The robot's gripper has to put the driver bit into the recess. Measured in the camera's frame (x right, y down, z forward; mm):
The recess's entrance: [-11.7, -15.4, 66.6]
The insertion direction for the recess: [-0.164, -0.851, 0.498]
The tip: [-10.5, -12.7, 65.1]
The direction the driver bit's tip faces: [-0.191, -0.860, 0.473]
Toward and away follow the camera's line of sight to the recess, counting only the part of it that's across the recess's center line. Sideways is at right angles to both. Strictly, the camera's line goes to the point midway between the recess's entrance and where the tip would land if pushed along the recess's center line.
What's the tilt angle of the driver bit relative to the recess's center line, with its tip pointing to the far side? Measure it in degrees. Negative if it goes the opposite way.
-1.4
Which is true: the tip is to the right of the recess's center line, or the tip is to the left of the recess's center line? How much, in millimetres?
1 mm right
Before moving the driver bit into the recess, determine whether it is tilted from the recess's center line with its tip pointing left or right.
left
